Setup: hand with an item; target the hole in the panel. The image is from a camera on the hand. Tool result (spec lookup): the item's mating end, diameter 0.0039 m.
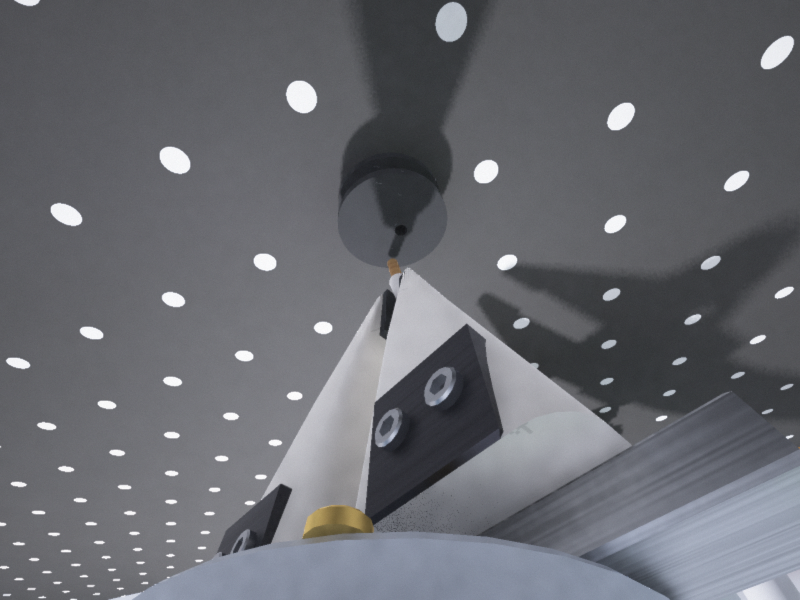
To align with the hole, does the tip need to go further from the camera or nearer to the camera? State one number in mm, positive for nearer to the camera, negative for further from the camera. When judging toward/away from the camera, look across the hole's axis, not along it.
11.9
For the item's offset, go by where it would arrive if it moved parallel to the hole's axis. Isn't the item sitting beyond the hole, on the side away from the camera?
Yes
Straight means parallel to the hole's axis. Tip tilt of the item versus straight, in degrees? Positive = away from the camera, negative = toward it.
+6°
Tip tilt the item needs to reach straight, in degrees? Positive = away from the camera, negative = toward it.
-6°
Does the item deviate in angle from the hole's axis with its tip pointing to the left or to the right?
Left
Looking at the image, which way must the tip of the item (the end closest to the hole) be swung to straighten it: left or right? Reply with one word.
right
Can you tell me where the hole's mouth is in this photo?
[400, 230]
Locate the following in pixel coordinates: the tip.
[392, 262]
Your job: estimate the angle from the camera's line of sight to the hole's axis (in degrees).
35
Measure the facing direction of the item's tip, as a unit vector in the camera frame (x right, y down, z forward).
[-0.20, -0.61, 0.77]
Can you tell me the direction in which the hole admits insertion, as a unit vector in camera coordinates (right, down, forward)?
[-0.10, -0.70, 0.70]
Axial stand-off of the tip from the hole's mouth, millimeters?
2.5 mm
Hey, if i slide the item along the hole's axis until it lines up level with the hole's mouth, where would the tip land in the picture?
[391, 258]
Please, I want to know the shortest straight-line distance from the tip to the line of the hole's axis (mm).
12.9
